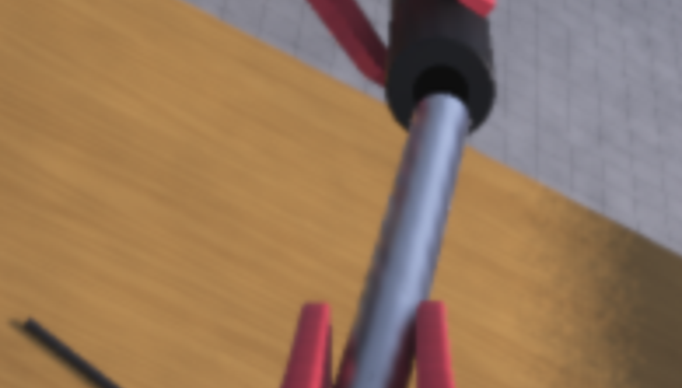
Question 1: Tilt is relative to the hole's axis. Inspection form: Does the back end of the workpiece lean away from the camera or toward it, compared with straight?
The back end leans 7° away from the camera.
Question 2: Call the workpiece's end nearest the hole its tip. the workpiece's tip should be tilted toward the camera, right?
no
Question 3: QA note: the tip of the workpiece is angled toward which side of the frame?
Right
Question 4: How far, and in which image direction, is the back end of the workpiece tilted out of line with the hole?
7° to the left
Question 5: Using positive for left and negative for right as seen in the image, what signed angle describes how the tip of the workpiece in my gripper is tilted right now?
-7°
